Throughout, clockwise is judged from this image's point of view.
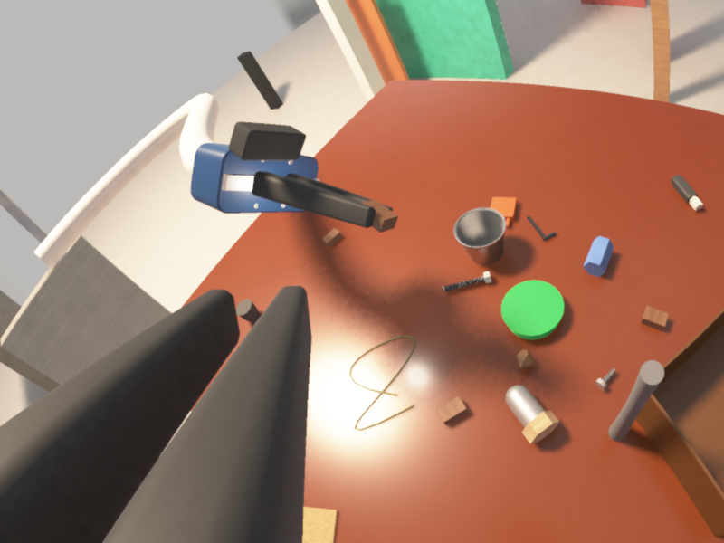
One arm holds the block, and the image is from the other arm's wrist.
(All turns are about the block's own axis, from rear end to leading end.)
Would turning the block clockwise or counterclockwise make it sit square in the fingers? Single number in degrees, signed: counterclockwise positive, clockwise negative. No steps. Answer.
-13.9
